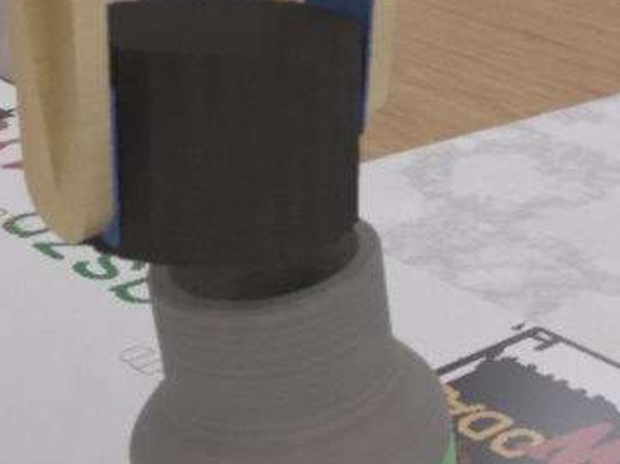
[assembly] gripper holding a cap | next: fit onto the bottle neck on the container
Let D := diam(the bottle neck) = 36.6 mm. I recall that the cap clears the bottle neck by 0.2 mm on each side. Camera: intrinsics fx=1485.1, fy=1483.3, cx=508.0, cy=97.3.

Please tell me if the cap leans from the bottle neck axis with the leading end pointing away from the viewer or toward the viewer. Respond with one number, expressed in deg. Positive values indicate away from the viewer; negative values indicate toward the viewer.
-6

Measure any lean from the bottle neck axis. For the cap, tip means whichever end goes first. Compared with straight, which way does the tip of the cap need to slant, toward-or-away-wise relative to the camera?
Away from the camera

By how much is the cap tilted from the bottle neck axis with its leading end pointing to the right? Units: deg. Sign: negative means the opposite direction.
-8

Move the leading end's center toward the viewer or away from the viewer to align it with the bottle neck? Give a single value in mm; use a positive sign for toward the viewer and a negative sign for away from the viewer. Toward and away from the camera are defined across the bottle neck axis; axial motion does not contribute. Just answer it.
-13

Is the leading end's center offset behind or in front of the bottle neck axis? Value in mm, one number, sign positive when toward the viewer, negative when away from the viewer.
13

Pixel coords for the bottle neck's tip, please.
(264, 253)

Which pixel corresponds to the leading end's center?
(214, 216)

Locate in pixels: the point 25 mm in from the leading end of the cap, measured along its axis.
(213, 47)

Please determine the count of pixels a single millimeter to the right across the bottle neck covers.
6.5

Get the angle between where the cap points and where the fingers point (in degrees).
17 deg

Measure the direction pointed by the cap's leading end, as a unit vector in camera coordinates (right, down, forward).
[-0.04, 0.97, 0.24]

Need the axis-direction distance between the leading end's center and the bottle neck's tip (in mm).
14 mm

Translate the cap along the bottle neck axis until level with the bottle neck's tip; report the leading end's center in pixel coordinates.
(228, 300)
